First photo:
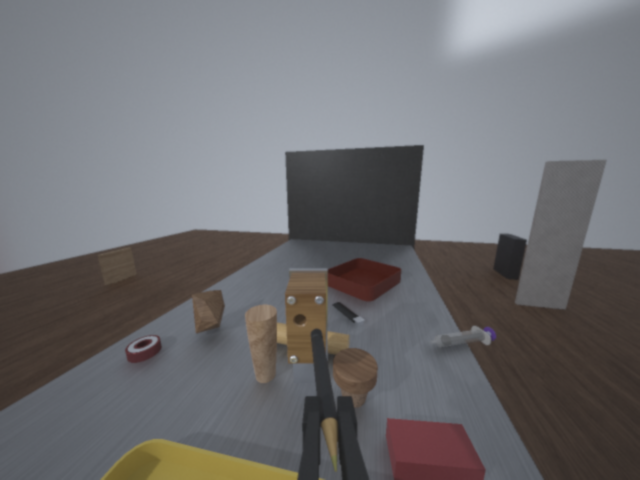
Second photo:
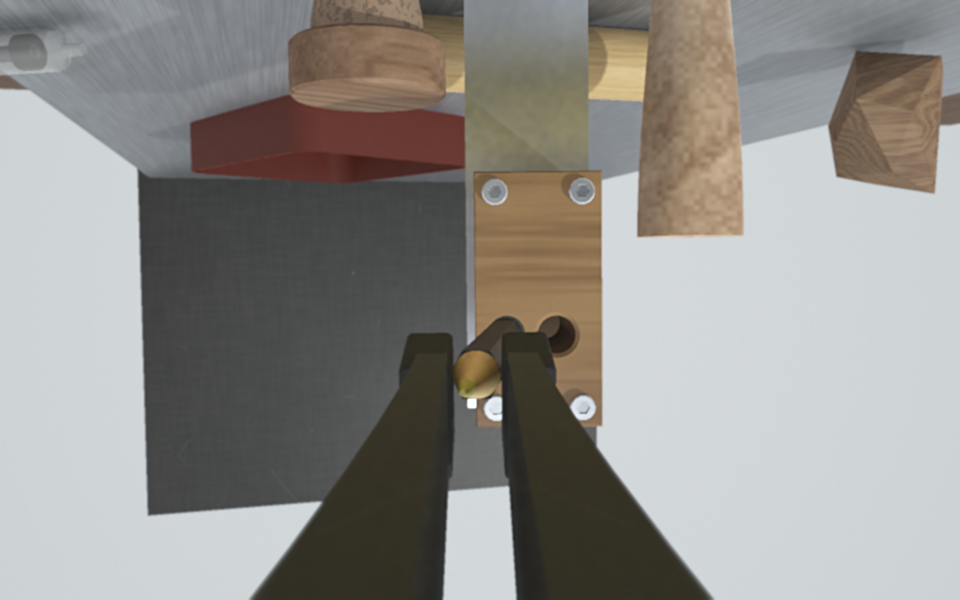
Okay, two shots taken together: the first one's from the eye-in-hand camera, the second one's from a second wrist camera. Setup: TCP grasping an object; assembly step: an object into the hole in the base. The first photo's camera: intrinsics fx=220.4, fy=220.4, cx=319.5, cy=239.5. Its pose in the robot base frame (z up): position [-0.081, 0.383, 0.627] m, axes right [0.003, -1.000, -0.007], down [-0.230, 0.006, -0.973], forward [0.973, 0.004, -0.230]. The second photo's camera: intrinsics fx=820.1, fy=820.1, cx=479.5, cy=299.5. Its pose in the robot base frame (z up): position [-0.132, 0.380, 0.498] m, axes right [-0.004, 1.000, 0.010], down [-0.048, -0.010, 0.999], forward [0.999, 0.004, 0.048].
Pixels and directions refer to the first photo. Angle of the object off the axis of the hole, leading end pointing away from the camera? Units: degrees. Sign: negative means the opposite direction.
1

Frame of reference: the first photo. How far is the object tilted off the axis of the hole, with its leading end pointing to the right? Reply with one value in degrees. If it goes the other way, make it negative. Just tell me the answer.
-6

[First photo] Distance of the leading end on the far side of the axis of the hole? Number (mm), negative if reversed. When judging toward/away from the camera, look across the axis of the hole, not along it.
0.3

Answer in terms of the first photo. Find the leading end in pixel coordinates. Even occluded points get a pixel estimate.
[316, 332]

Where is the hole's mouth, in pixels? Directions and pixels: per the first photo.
[300, 320]

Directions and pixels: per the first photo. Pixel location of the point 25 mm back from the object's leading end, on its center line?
[319, 356]

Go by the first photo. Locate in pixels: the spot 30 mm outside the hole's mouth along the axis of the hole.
[296, 345]

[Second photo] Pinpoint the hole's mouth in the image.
[557, 334]

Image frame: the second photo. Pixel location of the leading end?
[507, 333]

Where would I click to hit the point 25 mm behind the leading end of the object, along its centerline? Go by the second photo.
[498, 344]

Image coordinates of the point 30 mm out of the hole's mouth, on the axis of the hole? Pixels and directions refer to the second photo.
[569, 346]

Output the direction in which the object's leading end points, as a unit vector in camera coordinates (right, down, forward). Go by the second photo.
[0.11, -0.06, 0.99]

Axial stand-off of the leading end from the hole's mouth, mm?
14.3 mm

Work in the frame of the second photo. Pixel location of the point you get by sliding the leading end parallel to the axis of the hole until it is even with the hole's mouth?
[505, 329]

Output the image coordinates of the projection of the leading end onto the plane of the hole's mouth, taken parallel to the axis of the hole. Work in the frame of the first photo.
[316, 322]
